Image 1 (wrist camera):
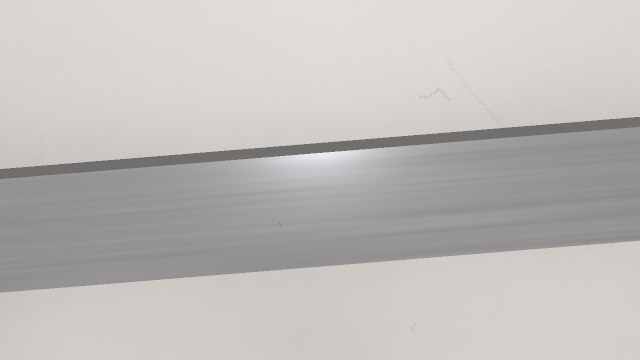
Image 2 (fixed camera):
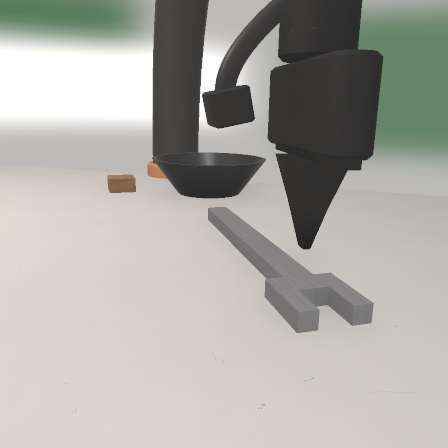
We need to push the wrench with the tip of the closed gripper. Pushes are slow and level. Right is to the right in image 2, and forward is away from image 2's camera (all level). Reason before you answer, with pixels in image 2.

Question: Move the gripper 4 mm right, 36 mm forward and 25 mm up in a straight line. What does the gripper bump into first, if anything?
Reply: Path of the gripper's tip: (304, 247) to (303, 205)
Height above the table: 7 mm to 31 mm
Nothing is in the way.
Answer: Nothing
